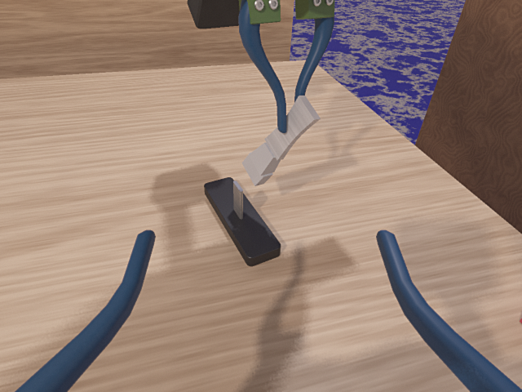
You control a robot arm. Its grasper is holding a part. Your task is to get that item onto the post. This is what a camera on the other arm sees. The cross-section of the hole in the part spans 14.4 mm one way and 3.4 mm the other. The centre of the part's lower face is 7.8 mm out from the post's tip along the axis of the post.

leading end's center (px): [252, 173]
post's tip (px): [238, 186]
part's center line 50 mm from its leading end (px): [290, 130]
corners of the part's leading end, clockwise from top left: [241, 162], [251, 160], [264, 183], [254, 186]
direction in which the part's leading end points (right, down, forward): [-0.47, 0.51, 0.72]
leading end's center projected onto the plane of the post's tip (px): [252, 181]
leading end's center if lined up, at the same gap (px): [238, 177]
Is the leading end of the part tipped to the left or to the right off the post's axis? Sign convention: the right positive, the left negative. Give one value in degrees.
-26
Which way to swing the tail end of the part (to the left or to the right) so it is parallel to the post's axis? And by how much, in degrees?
left, 26°
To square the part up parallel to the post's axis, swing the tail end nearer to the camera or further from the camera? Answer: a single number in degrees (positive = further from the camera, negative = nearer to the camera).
17
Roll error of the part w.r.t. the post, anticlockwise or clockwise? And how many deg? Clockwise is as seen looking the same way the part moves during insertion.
anticlockwise, 10°
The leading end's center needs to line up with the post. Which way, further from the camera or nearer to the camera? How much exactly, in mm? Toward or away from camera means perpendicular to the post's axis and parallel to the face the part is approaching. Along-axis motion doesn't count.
nearer, 5.0 mm
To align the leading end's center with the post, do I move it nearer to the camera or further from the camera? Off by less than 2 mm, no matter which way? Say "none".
nearer
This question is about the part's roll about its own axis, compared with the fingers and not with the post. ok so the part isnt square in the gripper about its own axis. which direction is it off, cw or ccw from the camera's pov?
ccw
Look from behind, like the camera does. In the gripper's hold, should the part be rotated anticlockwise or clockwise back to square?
It should be rotated clockwise by 6 degrees.
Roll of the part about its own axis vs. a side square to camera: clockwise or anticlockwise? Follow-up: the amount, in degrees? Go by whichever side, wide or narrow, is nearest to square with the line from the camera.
clockwise, 27°
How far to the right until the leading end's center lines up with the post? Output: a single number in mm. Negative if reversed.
-10.8
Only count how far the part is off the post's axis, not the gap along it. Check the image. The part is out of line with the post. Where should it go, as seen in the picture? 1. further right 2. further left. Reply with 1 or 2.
2
